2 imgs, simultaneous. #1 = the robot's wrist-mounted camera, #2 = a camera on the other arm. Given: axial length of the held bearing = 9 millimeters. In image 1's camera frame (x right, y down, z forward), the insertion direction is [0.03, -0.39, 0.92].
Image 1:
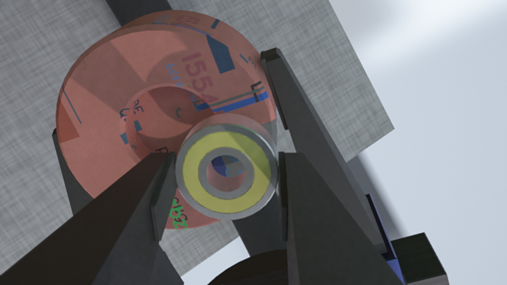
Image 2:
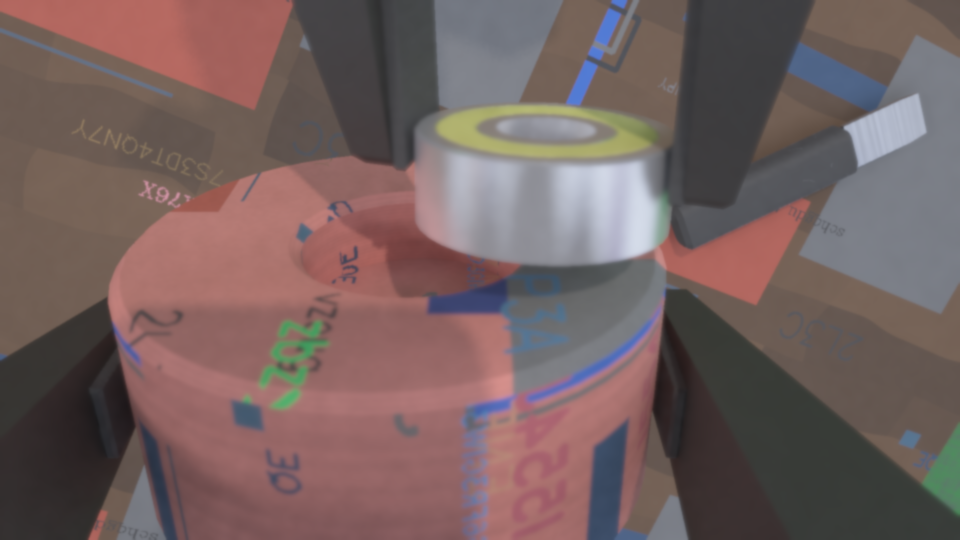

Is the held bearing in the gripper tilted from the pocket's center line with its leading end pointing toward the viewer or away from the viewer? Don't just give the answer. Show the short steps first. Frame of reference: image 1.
Leading end at (229, 160)
10 mm back along its center line: (225, 175)
If it were straight, that would be at (226, 178)
The difference has a component of 3.2 px toward the viewer
At about 3.76 px/mm, that's 3.2 / 3.76 = 0.9 mm
Its tail end leans asin(0.9 / 10) = 5° that way, so its leading end points away from the viewer
Answer: Away
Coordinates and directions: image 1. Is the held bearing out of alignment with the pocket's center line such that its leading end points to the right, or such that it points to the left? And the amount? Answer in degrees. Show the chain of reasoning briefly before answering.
Leading end at (229, 160)
10 mm back along its center line: (225, 175)
If it were straight, that would be at (226, 178)
The difference has a component of 1.6 px to the left
At about 4.24 px/mm, that's 1.6 / 4.24 = 0.4 mm
Its tail end leans asin(0.4 / 10) = 2° that way, so its leading end points to the right
Answer: Right, 2°
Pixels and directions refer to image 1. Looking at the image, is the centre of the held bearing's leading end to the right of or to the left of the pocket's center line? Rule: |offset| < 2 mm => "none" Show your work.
Leading end at (229, 160), pocket at (171, 133)
Gap along the axis ≈ 6.7 mm
Pushed straight in, it lands at (231, 149)
Its miss has a component of 61.9 px to the right
Scale that way ≈ 3.76 px/mm
Offset = 61.9 / 3.76 = 16.5 mm
Answer: Right
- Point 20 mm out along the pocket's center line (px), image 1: (154, 167)
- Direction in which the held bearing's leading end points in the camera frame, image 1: [0.04, -0.31, 0.95]
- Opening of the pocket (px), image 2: (413, 237)
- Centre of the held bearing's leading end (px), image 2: (541, 218)
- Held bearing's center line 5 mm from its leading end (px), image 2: (543, 169)
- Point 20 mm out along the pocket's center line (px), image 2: (406, 59)
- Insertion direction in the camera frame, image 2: [0.00, 0.89, 0.45]
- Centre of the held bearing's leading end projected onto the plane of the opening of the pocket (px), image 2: (539, 277)
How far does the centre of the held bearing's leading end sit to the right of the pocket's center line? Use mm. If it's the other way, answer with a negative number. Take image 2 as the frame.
13.4
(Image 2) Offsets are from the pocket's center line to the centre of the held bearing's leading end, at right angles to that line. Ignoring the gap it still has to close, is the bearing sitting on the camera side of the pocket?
Yes
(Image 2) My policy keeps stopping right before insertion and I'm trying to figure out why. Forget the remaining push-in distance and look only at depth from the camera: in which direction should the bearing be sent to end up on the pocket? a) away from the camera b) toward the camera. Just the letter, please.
a
